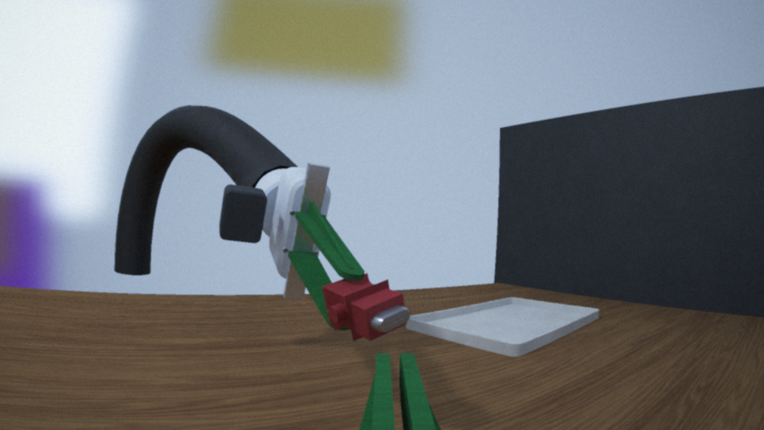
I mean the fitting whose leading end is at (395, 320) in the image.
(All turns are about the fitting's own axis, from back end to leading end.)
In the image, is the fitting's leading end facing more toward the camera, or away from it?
Toward
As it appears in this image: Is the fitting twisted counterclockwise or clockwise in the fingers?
Counterclockwise
